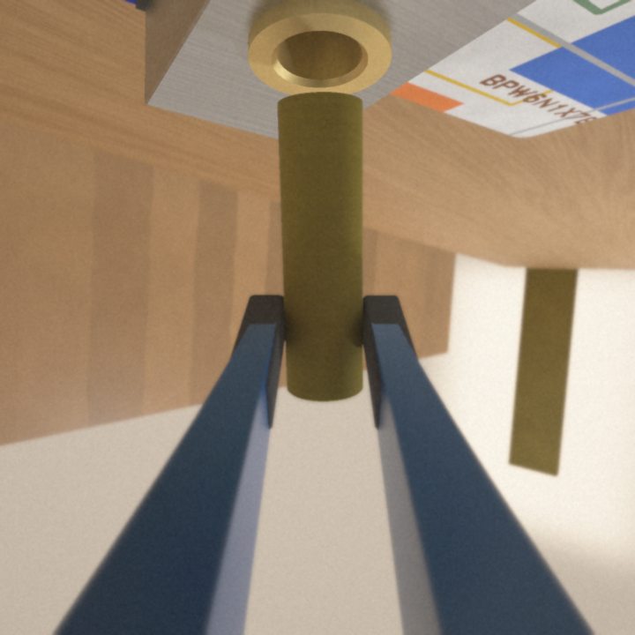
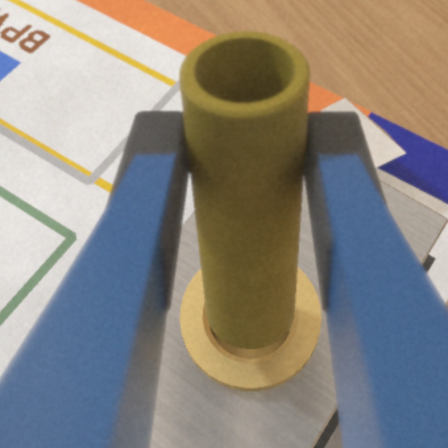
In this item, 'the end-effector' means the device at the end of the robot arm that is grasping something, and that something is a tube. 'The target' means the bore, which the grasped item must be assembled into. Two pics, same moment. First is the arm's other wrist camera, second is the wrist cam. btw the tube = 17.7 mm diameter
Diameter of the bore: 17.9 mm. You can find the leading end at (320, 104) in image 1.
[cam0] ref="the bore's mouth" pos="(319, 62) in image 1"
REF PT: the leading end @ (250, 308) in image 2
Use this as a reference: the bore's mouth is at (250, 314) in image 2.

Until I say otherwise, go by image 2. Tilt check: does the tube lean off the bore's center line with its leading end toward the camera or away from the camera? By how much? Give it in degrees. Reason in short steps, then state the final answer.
If it were straight, the tube would be seen about 17° from end-on
It's seen about 30° from end-on
Its tail end leans 30 - 17 = 13° away from the camera, so its leading end points toward the camera
Answer: Toward, 13 degrees
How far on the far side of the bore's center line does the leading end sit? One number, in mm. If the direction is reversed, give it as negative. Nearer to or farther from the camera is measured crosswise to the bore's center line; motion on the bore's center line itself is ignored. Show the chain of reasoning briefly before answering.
Image 2: leading end at (250, 308), bore at (250, 314)
Image 1: leading end at (320, 104), bore at (319, 62)
Let g be the gap along the axis, d the offset away from image 2's camera, and s the offset to the right in image 2
s ≈ 0.0 mm
In image 2 it looks 1.3 mm out along the axis: 0.29 g + 0.96 d = 1.3
In image 1 it looks 7.6 mm out along the axis: 0.86 g + 0.51 d = 7.6
Solving: g = 9.8 mm, d = -1.6 mm
Answer: -1.6
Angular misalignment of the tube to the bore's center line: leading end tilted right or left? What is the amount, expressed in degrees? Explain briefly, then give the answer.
Leading end at (250, 308)
50 mm back along its center line: (246, 130)
If it were straight, that would be at (250, 195)
The difference has a component of 5.3 px left
At about 7.07 px/mm, that's 5.3 / 7.07 = 0.7 mm
Its tail end leans asin(0.7 / 50) = 1° that way, so its leading end points right
Answer: Right, 1 degree
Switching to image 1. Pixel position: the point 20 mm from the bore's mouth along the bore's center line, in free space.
(320, 155)
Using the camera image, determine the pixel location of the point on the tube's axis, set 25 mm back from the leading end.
(322, 227)
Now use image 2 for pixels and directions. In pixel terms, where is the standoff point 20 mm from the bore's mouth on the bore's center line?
(250, 282)
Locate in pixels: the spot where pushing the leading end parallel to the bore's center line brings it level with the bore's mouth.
(250, 322)
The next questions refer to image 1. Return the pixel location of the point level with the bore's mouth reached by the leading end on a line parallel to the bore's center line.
(319, 57)
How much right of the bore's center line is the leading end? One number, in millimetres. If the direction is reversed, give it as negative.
0.0
